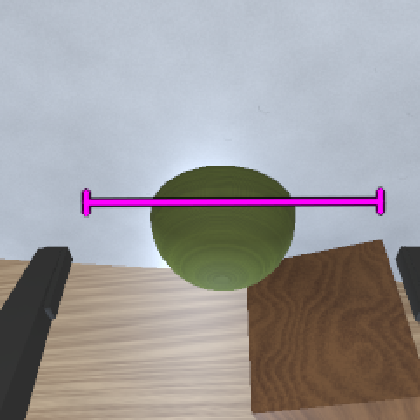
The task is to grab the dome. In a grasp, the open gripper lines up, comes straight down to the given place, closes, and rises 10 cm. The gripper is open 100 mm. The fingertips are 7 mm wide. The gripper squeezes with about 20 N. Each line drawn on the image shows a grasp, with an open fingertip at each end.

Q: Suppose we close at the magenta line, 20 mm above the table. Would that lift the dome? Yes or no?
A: No
